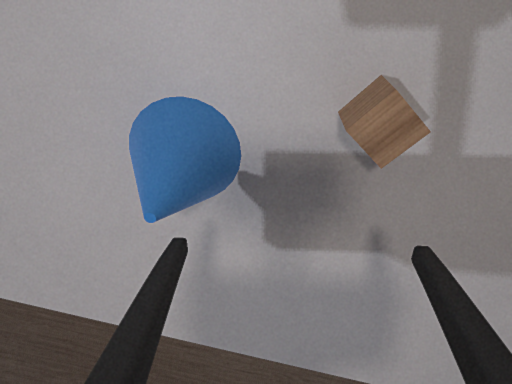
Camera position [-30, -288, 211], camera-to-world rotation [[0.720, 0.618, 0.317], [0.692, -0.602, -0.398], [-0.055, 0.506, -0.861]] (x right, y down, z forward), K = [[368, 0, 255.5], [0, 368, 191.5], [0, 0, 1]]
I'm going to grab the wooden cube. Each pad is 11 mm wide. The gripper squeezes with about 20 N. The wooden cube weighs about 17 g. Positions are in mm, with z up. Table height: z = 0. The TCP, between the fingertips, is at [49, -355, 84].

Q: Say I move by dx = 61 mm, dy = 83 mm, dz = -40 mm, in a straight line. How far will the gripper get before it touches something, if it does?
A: All the way

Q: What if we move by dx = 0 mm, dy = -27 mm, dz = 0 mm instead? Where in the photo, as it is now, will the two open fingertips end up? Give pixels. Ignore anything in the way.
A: [151, 276] and [361, 285]
